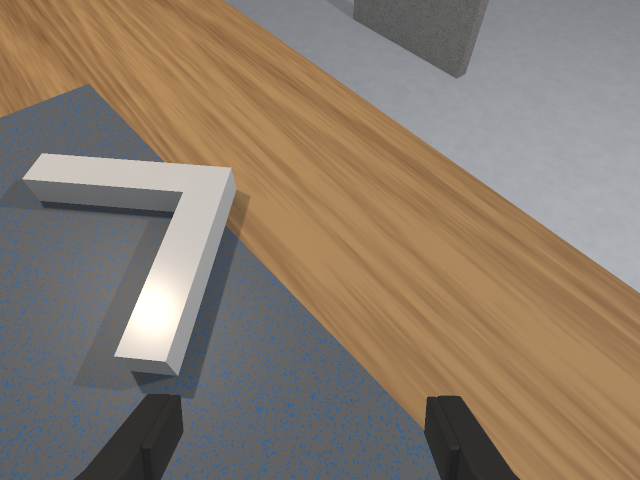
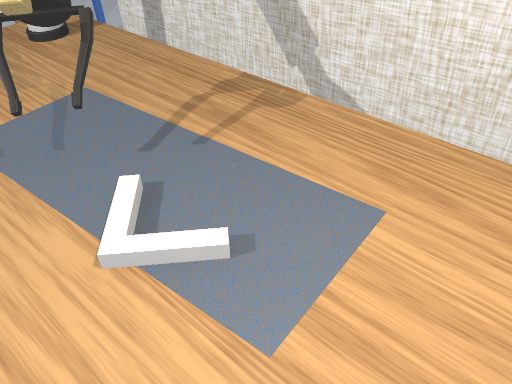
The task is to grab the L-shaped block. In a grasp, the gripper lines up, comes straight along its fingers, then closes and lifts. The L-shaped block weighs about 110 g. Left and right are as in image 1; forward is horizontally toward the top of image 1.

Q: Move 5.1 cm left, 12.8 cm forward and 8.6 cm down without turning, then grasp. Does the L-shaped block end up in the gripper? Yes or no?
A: No

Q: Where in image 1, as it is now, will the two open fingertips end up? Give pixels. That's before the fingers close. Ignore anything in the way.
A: (179, 225) and (277, 226)

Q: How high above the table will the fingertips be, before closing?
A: 1.2 cm
